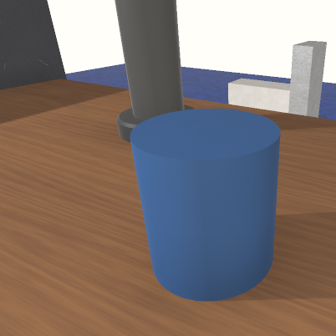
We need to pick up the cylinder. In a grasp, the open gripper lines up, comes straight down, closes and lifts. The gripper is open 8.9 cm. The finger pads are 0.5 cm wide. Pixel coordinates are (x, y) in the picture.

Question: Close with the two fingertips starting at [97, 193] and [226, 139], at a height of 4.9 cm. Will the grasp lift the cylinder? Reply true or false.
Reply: false
